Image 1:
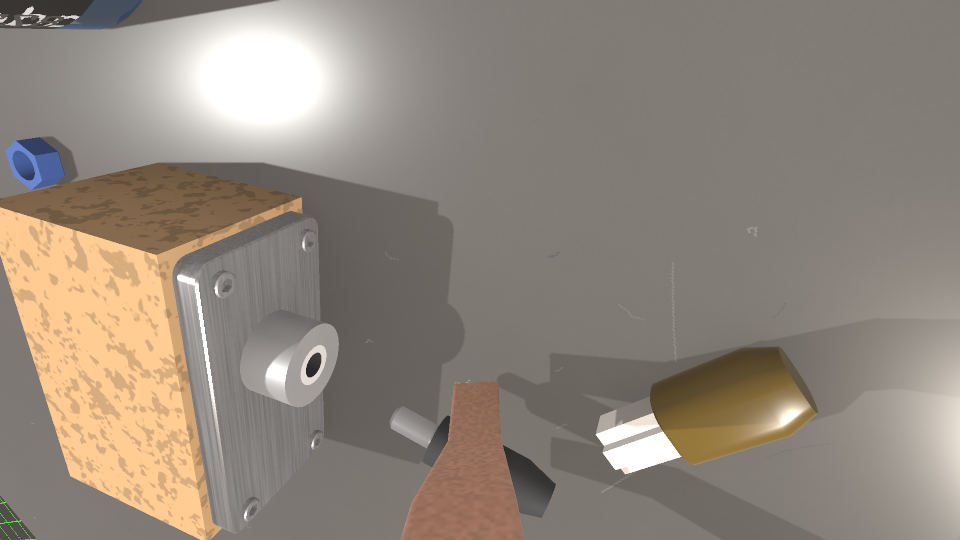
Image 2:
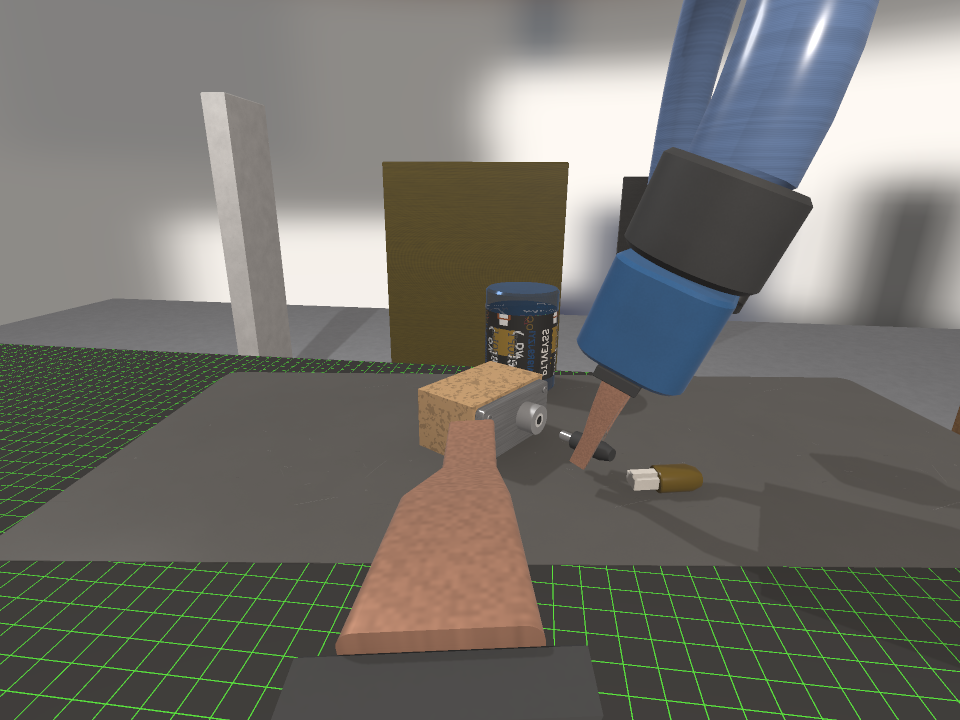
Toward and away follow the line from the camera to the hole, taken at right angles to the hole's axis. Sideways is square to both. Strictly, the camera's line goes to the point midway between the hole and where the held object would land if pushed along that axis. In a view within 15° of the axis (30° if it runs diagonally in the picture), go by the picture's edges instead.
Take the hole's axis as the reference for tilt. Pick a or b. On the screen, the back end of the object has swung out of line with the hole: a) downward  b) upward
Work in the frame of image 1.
a
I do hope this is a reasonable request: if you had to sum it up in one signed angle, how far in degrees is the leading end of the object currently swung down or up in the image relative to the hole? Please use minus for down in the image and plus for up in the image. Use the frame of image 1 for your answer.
+8.6°
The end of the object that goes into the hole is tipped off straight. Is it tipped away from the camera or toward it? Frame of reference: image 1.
toward
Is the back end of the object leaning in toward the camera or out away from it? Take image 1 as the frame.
away
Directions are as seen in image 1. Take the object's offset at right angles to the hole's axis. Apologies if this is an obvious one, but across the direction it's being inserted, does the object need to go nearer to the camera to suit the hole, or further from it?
nearer
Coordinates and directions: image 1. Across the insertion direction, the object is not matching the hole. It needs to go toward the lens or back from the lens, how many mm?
Toward the lens, 5.4 mm.
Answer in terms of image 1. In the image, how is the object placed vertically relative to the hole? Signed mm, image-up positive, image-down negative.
-4.7 mm
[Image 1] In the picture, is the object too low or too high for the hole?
It's too low in the picture.
